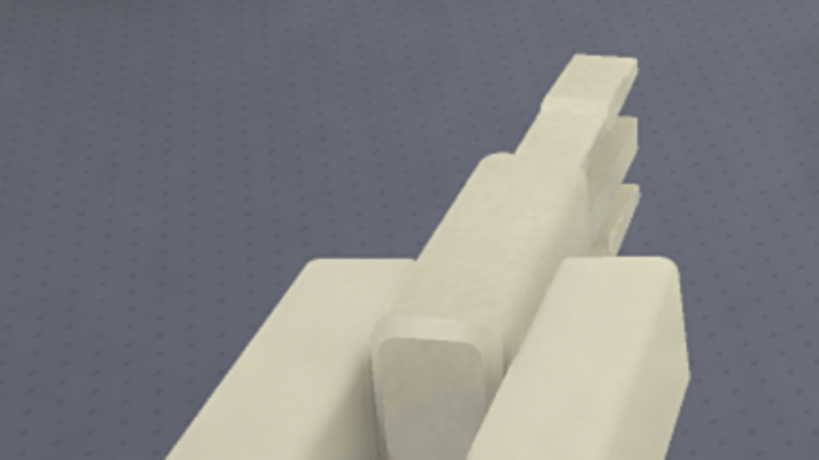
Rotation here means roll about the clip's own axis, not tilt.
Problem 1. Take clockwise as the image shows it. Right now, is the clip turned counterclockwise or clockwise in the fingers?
clockwise
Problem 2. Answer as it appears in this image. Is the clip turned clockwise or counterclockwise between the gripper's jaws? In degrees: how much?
clockwise, 5 degrees
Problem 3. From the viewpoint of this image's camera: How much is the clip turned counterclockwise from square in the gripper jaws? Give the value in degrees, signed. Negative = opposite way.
-5
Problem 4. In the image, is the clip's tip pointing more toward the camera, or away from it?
away
